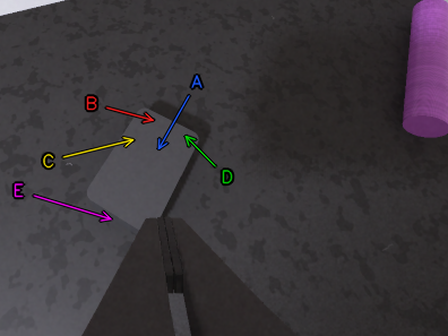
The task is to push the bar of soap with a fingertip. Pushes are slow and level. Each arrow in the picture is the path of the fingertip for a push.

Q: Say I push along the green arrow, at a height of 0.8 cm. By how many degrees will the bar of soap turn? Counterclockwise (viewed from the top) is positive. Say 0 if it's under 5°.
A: 18
